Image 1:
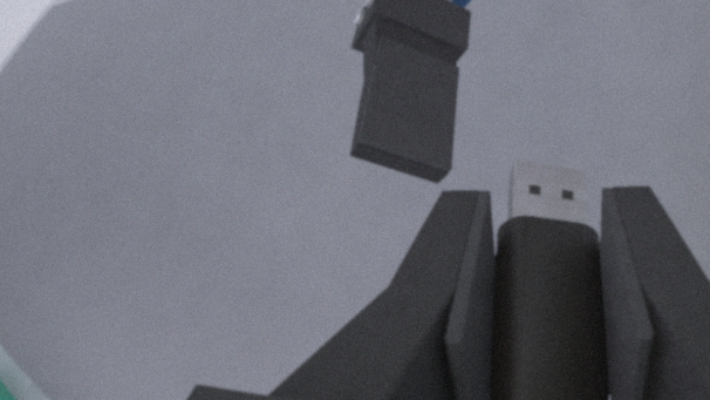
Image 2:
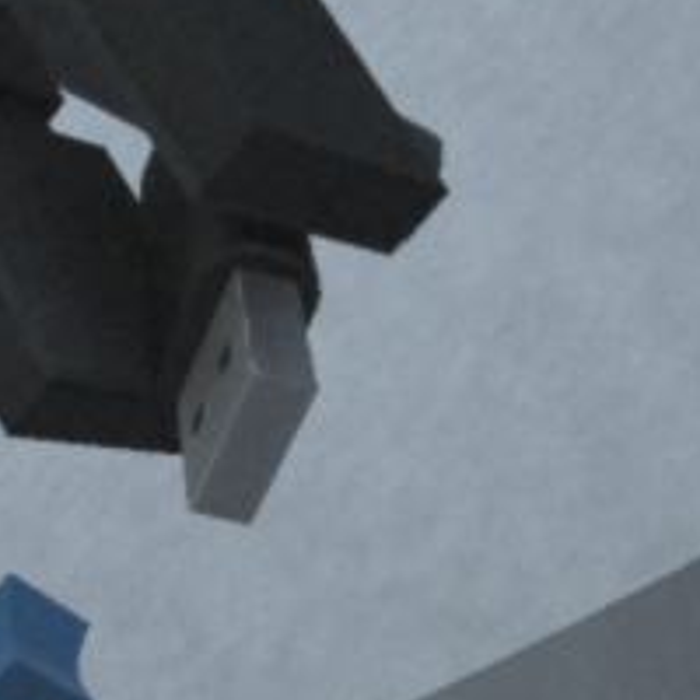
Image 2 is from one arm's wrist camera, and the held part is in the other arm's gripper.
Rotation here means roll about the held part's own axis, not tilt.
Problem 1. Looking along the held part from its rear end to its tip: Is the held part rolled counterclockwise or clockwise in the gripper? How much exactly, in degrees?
16° clockwise

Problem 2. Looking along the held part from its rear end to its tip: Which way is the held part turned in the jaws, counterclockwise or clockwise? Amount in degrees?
16° clockwise

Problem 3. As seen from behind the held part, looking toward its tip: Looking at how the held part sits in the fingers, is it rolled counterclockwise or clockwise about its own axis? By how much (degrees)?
16° clockwise

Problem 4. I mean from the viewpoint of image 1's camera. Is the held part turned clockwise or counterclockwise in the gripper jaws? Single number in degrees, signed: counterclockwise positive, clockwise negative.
-16
